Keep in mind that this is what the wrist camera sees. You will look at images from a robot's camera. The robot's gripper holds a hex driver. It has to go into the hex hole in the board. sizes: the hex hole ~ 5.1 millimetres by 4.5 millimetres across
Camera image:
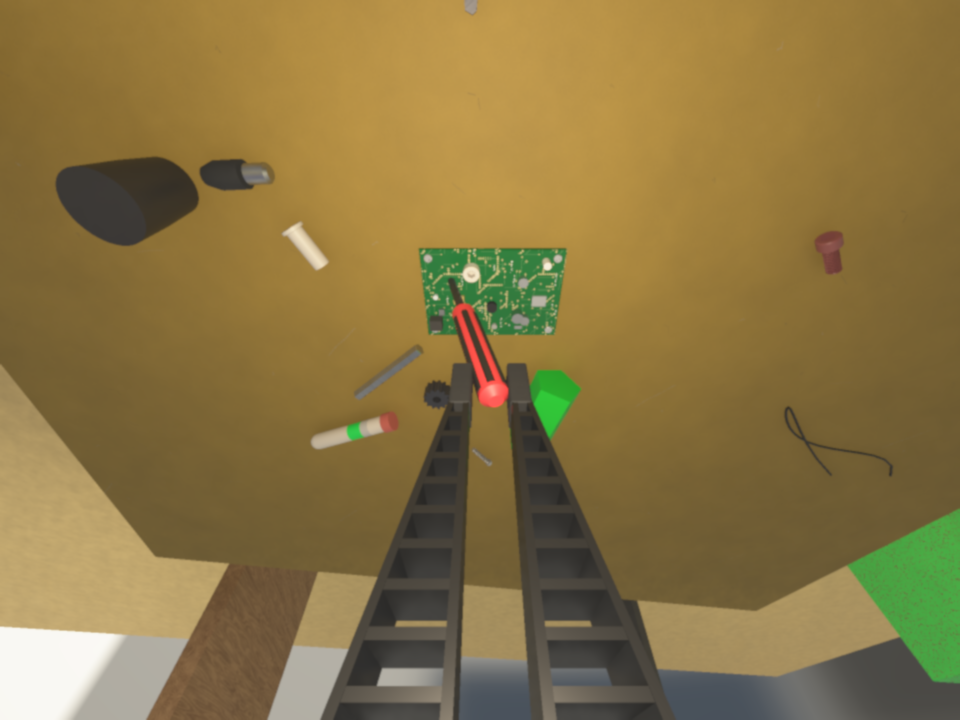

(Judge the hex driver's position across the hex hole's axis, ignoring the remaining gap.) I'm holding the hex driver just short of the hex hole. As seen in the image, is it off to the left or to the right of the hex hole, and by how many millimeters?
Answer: To the left, 12.1 mm

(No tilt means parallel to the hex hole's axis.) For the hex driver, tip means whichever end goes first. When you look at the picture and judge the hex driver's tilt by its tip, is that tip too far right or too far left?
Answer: The tip is too far left.

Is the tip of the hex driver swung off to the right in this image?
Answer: No.

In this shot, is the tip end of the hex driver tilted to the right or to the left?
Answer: It's tilted to the left.

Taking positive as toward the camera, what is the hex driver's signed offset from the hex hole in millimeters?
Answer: -2.5 mm

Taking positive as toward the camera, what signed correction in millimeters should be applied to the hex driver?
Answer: +2.5 mm
